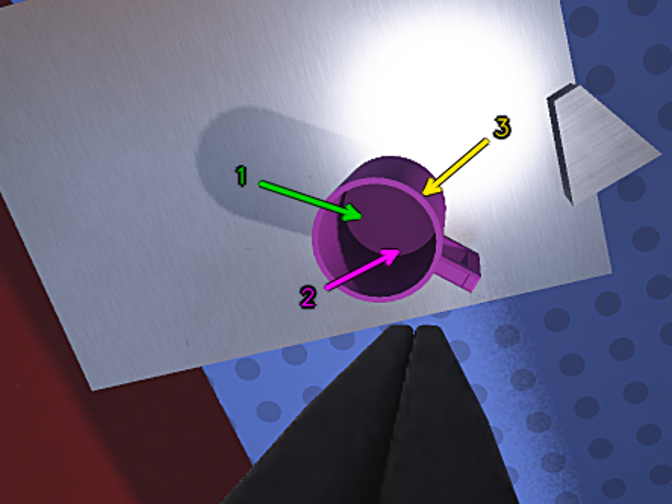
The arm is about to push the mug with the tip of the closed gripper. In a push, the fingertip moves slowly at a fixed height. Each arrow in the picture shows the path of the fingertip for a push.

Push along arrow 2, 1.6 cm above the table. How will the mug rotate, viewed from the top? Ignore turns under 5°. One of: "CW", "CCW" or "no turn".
CCW

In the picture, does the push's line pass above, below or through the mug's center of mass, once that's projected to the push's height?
Below it

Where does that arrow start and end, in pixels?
From [327, 287] to [396, 252]
